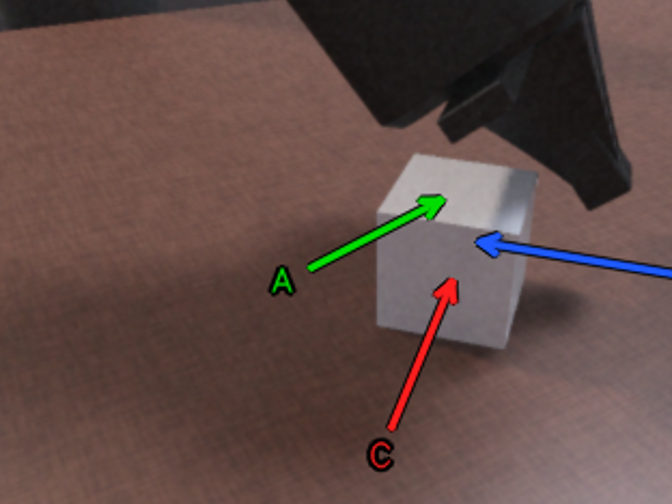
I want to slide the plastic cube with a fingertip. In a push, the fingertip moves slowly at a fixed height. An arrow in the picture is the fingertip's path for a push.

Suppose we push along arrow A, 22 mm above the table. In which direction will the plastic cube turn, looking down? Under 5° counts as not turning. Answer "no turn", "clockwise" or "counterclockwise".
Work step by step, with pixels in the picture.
The push goes from (311, 267) to (440, 200).
In the picture, it goes mostly right.
The center of mass is at (458, 248). Projected to the push's height, it's at (459, 232).
The push's line passes above the center of mass.
Pushing right, above the center of mass, turns it clockwise.
Answer: clockwise
